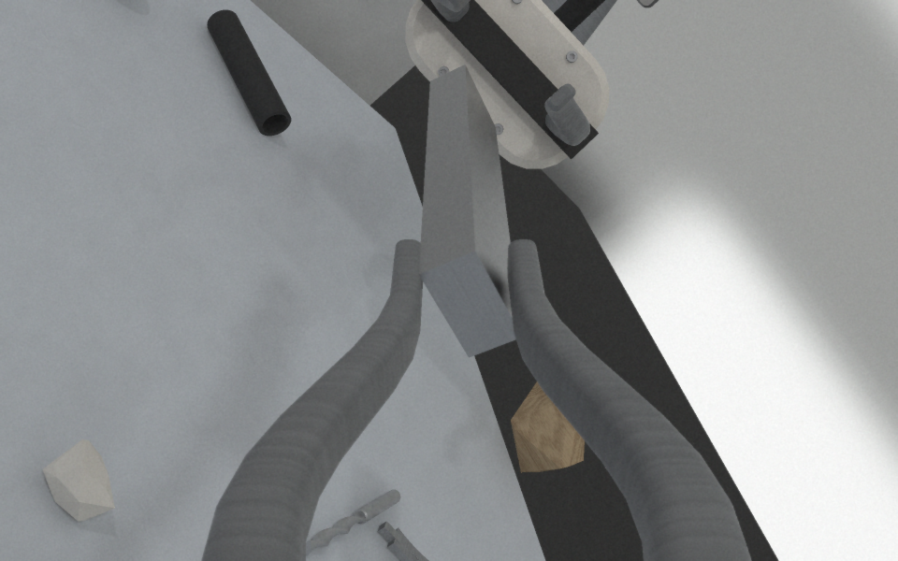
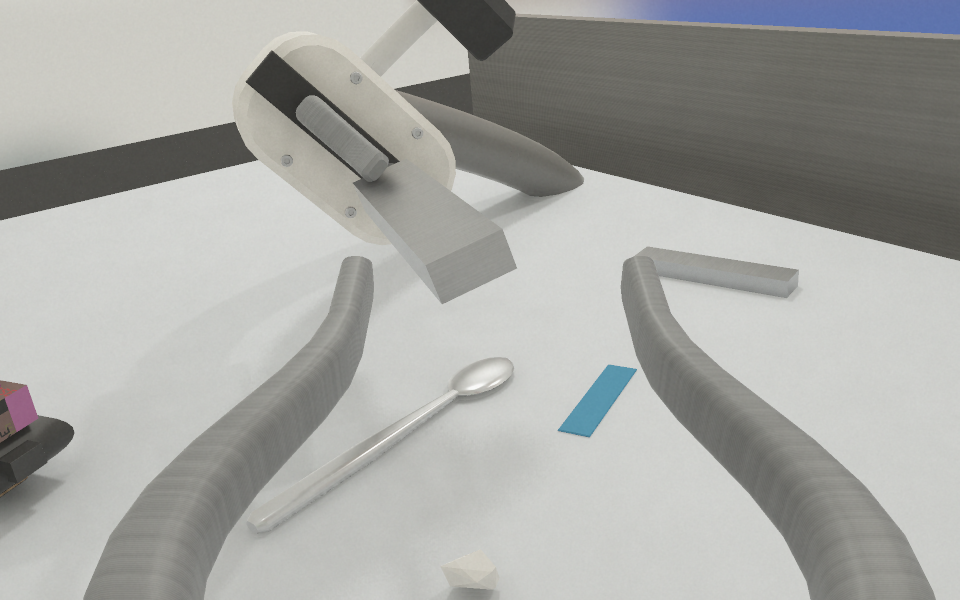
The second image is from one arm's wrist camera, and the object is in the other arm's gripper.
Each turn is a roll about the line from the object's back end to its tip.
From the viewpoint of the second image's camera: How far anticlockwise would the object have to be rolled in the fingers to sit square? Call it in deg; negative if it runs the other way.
26
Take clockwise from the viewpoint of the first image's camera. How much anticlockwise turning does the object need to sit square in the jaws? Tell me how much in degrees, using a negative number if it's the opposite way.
-26
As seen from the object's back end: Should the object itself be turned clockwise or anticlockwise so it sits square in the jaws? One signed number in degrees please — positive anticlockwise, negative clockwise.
-26
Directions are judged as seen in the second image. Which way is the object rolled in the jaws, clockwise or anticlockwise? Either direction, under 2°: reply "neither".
Clockwise
